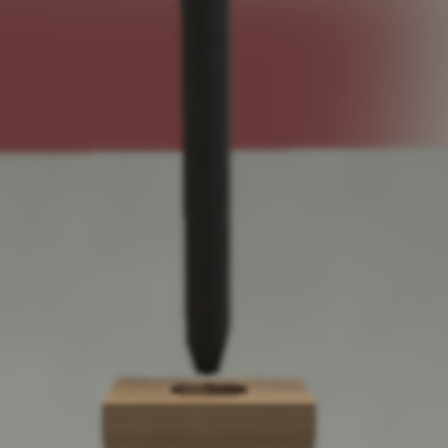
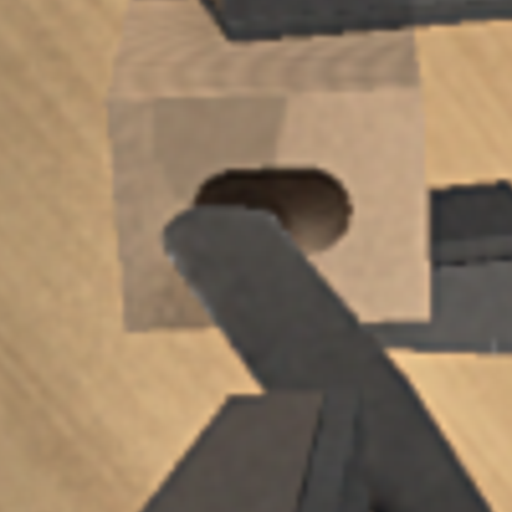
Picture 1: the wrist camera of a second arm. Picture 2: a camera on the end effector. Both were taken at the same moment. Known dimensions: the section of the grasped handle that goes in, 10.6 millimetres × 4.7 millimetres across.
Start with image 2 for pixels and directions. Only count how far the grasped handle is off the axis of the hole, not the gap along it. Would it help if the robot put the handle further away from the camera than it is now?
No
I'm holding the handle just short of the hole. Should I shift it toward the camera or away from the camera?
I should shift it toward the camera.
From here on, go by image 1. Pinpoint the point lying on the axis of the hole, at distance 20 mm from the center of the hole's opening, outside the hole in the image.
(209, 203)
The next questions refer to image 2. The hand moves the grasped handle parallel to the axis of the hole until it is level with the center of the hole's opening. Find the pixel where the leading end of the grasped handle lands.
(211, 214)
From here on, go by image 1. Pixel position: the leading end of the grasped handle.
(208, 365)
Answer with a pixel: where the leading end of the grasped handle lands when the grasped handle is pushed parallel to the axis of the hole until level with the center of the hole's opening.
(208, 384)
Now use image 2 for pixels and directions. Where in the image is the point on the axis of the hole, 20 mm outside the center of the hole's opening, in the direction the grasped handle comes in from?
(269, 290)
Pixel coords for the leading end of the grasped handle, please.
(210, 222)
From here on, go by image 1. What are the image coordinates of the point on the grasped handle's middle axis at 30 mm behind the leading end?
(206, 94)
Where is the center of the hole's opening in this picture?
(209, 389)
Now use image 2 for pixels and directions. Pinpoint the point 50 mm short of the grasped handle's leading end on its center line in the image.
(374, 435)
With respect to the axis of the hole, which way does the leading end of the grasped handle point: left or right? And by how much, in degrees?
Left, 15°
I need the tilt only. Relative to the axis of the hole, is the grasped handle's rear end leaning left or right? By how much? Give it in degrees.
Right, 15°
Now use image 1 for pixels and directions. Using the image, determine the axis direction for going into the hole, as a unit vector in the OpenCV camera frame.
[0.00, 0.98, 0.20]
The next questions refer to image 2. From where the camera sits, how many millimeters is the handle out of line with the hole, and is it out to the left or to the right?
5 mm, to the left
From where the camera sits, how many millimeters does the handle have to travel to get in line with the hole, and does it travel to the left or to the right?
5 mm, to the right
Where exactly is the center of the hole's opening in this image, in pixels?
(272, 212)
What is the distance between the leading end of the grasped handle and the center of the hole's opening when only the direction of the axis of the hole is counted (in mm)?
2 mm
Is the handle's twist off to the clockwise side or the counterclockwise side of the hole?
clockwise
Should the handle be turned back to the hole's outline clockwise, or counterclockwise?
counterclockwise
